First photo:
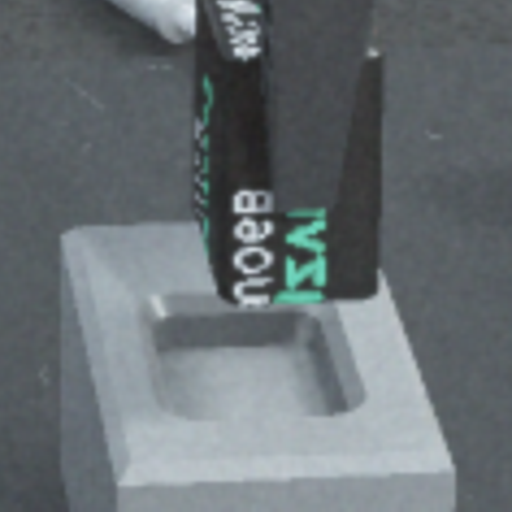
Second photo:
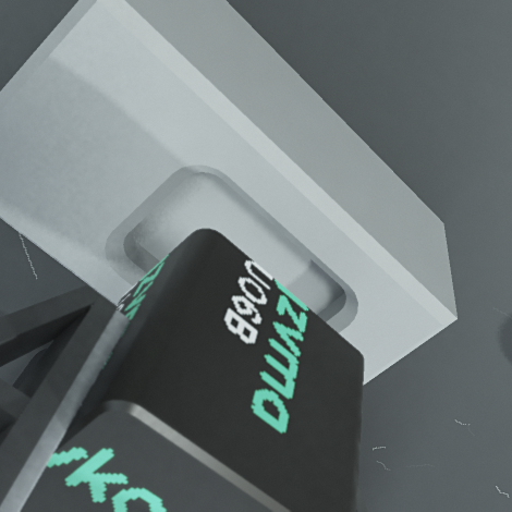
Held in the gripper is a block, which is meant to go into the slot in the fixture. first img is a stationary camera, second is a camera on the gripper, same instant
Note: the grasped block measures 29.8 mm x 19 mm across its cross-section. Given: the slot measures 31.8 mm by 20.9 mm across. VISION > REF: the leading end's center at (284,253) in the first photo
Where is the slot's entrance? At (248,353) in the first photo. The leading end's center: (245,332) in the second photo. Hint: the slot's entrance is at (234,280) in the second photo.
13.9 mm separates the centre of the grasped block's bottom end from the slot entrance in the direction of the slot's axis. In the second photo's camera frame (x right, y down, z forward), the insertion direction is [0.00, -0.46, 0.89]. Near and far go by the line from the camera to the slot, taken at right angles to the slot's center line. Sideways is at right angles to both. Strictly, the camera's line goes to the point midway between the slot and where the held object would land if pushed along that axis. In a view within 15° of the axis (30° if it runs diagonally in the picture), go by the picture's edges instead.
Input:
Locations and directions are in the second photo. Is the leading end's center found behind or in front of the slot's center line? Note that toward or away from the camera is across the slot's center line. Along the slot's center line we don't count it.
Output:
In front

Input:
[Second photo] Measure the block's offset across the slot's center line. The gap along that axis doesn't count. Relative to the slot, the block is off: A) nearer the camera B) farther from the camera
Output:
A

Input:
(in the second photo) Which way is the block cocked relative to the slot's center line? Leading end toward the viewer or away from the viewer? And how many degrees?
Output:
0 deg

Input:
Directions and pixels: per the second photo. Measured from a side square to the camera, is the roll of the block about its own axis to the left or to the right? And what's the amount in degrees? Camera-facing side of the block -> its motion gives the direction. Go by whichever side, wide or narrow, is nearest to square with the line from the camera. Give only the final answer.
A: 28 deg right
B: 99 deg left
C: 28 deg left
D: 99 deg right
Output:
A

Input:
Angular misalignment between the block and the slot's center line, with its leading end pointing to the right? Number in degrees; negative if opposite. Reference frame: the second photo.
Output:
0

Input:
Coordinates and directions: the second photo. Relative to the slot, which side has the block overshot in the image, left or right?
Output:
Right

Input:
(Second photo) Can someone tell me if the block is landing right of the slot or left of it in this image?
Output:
It's landing right of it.

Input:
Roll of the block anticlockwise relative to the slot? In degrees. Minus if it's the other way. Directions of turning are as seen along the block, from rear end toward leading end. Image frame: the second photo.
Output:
0
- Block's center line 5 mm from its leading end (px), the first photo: (284,214)
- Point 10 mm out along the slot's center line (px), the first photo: (249,276)
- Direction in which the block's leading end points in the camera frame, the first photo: [-0.01, 0.97, 0.26]
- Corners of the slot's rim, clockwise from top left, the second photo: (108,253), (199,168), (355,306), (263,375)
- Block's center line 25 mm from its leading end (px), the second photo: (198,484)
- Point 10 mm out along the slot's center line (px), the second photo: (219,319)
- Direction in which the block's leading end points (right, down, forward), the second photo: [0.00, -0.46, 0.89]
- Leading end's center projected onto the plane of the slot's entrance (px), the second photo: (263,276)
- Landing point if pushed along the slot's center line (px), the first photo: (283,360)
